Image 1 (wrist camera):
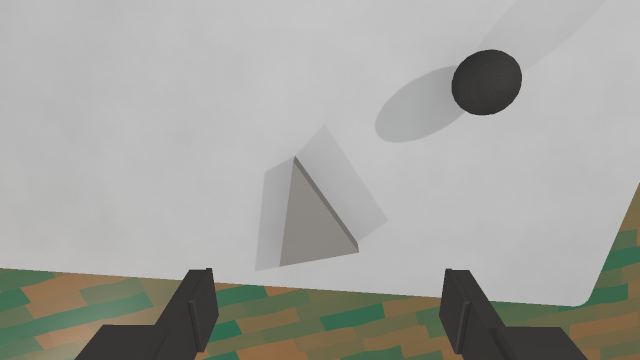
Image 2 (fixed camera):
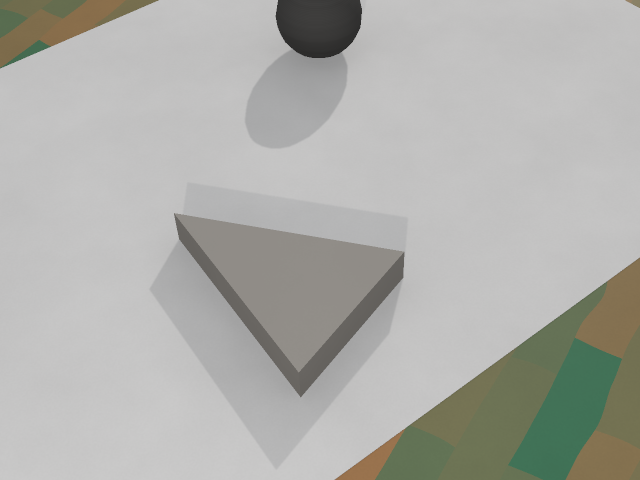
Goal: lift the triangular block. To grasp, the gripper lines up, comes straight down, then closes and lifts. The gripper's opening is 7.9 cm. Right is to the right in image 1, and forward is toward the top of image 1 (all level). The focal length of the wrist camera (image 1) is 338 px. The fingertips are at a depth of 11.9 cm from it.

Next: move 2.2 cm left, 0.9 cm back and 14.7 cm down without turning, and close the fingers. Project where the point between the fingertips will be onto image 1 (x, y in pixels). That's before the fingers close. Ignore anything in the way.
(298, 173)

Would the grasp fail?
Yes
